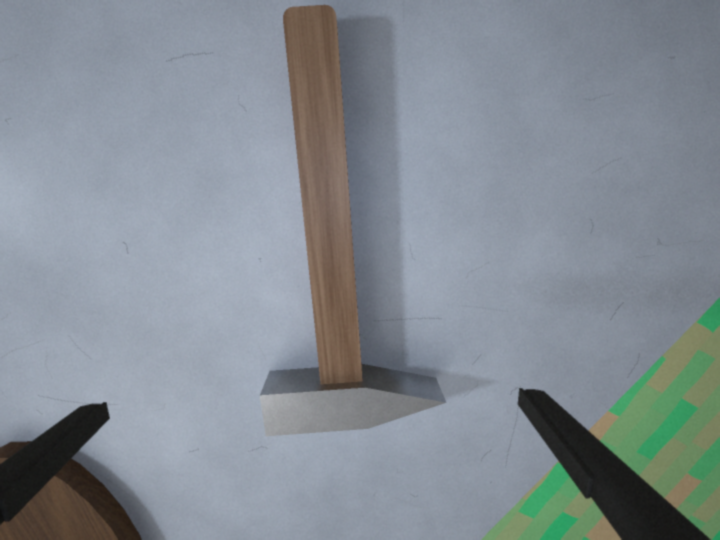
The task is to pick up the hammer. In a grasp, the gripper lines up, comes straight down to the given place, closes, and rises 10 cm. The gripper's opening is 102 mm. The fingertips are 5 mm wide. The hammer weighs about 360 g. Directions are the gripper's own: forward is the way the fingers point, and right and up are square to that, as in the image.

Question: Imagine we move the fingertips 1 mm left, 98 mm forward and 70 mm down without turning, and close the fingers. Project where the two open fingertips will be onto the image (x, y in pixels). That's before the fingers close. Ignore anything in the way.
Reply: (242, 411) and (427, 405)

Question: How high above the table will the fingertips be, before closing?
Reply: 9 mm

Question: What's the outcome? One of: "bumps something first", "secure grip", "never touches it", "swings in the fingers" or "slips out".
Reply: slips out
